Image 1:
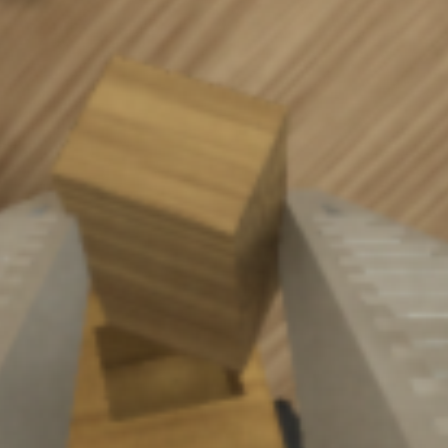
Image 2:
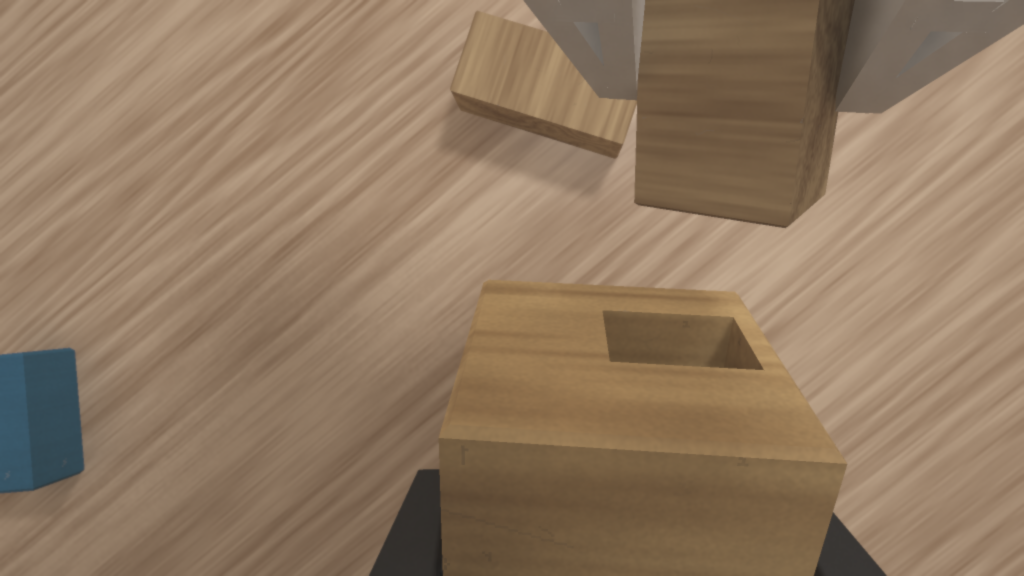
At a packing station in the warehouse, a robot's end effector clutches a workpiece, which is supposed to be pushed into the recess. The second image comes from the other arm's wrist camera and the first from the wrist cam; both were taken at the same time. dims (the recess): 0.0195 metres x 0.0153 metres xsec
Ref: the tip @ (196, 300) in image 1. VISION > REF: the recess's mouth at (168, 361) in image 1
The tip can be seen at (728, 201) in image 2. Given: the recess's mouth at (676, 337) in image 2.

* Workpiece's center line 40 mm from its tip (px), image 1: (169, 139)
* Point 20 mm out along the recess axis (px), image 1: (165, 306)
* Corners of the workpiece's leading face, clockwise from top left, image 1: (153, 233), (280, 277), (241, 371), (111, 322)
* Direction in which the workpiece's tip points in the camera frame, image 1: [0.10, 0.42, 0.90]
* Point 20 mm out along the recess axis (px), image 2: (696, 197)
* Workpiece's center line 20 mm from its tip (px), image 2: (744, 30)
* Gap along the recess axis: 1.96 cm
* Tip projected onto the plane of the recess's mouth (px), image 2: (705, 338)
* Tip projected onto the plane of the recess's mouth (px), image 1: (195, 354)
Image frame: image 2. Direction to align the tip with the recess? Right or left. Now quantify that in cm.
Left, 0.39 cm
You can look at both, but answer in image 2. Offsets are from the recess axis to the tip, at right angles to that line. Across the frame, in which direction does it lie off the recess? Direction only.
right
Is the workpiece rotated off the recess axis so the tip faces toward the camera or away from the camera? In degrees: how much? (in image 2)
Away, 2 deg
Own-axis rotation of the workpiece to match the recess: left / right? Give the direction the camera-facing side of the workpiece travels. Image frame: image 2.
Right
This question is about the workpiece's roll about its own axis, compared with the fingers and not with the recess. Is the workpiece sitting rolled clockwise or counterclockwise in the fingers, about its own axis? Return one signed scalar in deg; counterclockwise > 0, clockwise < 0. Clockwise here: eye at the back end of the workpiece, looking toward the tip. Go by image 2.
-23
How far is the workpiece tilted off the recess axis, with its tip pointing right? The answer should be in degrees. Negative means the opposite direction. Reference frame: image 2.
4
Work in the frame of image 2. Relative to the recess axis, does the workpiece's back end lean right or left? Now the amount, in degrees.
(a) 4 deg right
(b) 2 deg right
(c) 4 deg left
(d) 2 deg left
c
